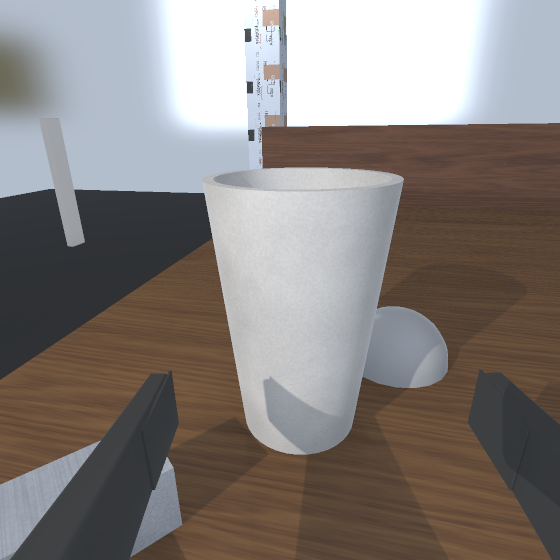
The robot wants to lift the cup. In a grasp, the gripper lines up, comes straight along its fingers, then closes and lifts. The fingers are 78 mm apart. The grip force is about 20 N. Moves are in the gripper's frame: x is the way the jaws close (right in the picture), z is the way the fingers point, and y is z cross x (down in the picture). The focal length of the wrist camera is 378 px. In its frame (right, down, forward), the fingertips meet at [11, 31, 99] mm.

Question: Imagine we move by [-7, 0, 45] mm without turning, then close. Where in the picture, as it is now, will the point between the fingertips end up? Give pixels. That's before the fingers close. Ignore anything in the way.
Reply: [293, 319]

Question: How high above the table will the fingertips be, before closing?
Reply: 48 mm

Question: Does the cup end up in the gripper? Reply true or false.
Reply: true
